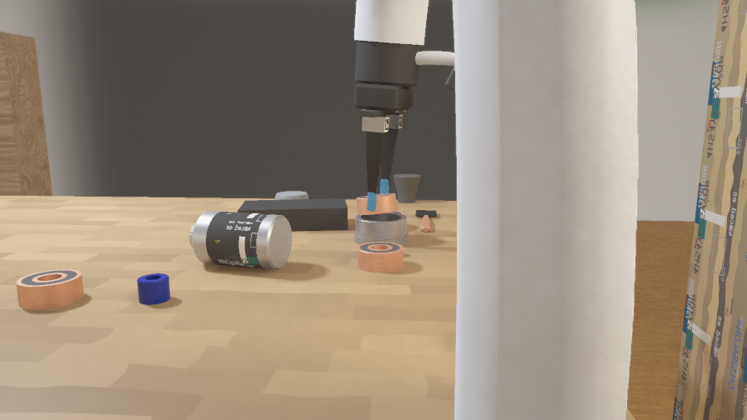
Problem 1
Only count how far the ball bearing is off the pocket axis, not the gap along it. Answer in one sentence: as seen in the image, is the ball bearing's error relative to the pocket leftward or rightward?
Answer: Its error is leftward.

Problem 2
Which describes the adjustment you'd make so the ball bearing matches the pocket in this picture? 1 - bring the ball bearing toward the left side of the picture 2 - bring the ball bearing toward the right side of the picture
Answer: 2

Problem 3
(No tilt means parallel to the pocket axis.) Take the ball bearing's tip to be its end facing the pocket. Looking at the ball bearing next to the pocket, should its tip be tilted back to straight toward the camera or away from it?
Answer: Its tip should be tilted back away from the camera.

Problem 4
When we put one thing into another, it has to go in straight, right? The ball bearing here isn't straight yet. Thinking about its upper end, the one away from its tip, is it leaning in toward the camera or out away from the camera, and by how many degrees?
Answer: Out away from the camera, 5 degrees.

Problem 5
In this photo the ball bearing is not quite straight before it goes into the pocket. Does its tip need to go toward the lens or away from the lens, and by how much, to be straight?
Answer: Away from the lens, 5°

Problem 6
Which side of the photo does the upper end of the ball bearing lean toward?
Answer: The left.

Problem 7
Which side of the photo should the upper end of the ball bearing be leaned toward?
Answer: The right.
